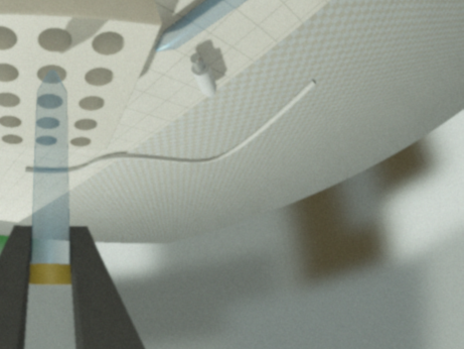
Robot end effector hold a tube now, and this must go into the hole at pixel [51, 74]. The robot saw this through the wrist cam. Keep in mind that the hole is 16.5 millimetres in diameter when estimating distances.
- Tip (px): (52, 72)
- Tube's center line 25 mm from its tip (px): (51, 114)
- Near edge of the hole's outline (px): (52, 64)
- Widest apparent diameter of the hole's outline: 30 px
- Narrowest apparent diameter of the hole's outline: 19 px
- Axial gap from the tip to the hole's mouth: 7 mm
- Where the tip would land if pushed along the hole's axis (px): (52, 61)
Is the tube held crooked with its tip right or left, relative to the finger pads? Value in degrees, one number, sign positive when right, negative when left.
0
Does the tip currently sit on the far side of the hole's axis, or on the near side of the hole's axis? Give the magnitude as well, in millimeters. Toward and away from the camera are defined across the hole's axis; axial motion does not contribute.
11 mm to the near side
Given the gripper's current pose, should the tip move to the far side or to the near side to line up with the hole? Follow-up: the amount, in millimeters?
11 mm to the far side
